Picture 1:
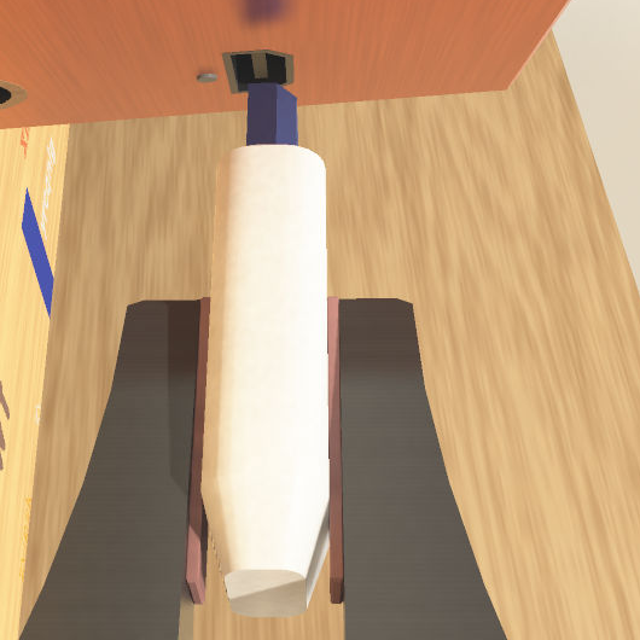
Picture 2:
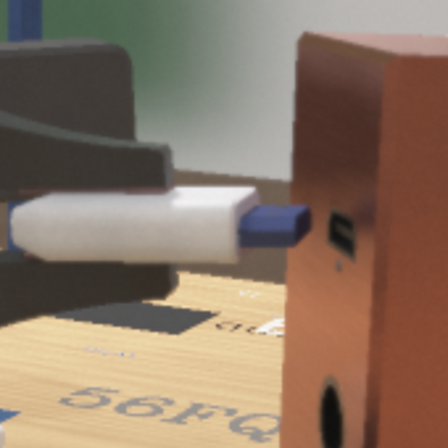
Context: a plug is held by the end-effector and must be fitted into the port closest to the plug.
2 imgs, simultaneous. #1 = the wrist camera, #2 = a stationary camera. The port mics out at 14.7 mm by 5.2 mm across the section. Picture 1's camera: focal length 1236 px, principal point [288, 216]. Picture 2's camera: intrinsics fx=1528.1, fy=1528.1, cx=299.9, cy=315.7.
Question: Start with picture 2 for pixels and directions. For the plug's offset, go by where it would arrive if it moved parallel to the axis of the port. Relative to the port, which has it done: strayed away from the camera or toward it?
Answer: away
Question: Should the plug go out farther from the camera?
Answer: No
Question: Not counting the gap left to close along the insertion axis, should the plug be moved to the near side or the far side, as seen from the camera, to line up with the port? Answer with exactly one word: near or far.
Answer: near
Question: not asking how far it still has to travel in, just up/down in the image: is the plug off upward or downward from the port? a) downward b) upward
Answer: b
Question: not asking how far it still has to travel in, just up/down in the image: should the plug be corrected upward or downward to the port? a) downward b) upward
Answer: a
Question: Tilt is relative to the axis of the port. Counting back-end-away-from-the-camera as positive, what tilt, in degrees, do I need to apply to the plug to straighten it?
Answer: -27 degrees
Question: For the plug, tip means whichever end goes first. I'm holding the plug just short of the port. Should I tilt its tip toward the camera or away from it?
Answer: Away from the camera.
